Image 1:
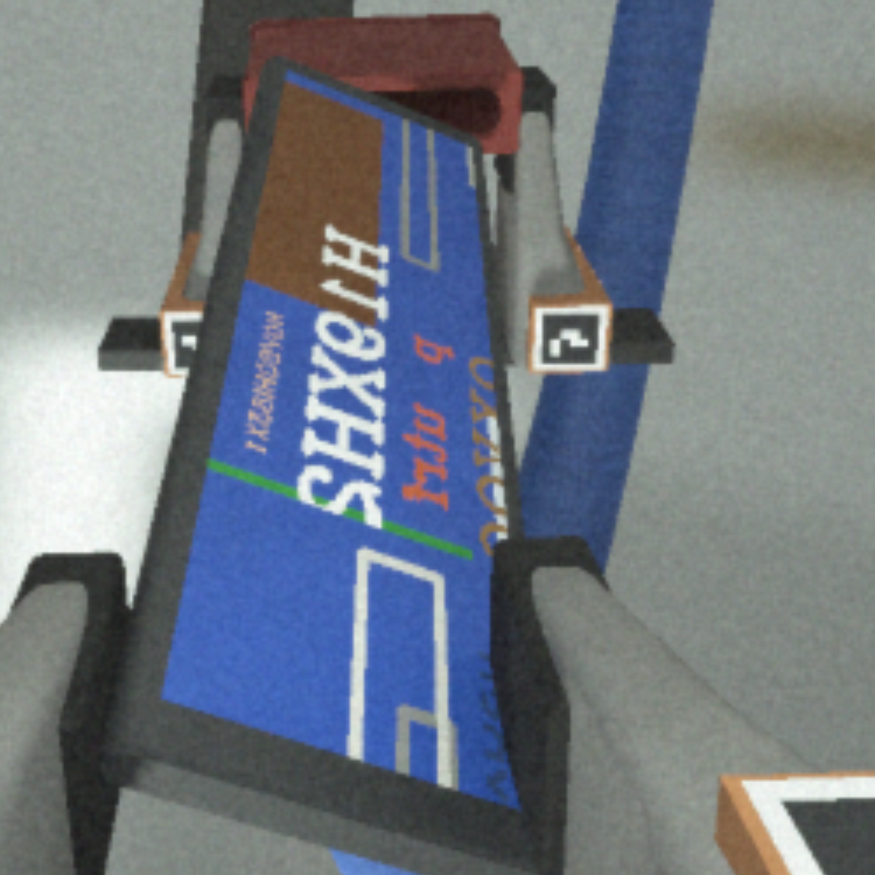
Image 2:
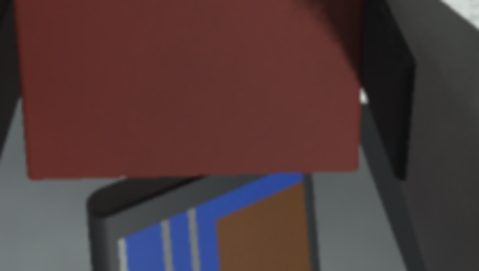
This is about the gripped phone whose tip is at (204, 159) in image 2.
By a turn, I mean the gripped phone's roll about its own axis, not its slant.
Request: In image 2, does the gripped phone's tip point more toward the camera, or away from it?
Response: Toward
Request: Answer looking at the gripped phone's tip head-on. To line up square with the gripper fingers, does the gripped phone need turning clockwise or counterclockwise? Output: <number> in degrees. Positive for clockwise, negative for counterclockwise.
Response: 25
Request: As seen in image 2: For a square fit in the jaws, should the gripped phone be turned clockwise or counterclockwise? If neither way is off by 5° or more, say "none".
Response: Clockwise
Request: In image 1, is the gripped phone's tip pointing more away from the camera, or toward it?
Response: Away
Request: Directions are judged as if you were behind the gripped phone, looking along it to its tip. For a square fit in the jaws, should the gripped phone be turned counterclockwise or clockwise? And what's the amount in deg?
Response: 25° counterclockwise
